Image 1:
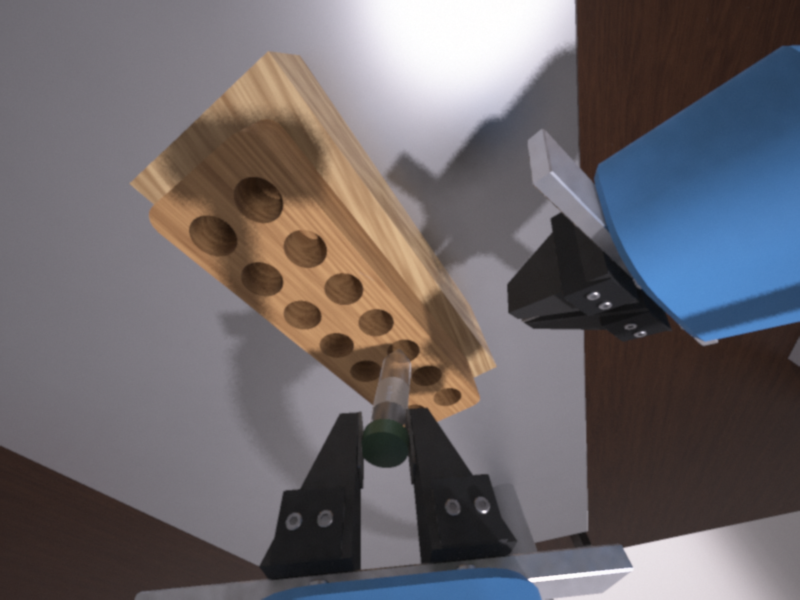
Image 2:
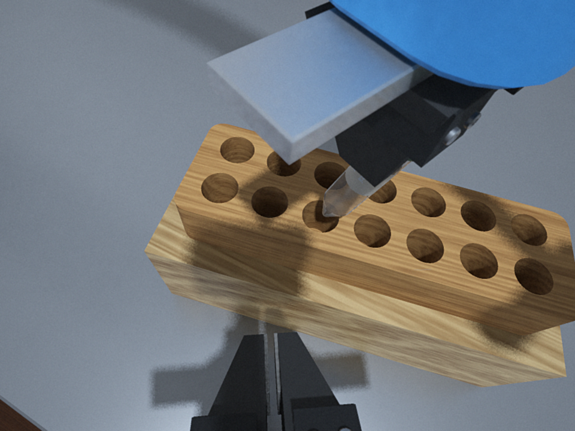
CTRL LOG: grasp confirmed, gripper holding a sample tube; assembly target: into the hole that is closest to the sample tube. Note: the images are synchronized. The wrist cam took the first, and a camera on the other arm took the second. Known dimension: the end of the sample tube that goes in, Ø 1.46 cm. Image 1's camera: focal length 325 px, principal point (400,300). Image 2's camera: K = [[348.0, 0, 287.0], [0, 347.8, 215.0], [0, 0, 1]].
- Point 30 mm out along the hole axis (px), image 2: (333,179)
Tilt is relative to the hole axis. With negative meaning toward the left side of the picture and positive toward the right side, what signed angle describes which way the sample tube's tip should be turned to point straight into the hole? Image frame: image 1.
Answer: -7.9°
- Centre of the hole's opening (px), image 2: (320,216)
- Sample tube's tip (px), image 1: (398,351)
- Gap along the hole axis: 1 mm
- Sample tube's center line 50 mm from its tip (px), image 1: (388,417)
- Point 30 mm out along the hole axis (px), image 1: (409,396)
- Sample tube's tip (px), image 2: (325,213)
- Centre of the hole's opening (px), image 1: (403,351)
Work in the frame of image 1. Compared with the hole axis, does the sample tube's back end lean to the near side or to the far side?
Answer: Near side
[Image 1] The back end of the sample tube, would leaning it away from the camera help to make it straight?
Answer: Yes
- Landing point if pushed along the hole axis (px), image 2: (325,214)
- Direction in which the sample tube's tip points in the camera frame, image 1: [0.08, -0.39, 0.92]
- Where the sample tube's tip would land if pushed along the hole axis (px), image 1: (398,350)
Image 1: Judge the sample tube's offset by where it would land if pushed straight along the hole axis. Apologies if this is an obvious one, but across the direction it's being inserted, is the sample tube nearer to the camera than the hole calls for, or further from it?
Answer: nearer
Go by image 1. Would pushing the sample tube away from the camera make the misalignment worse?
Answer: No
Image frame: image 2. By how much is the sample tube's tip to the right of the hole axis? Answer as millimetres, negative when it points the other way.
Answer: 2
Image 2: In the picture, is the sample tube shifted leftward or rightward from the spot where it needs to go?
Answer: It's shifted rightward.
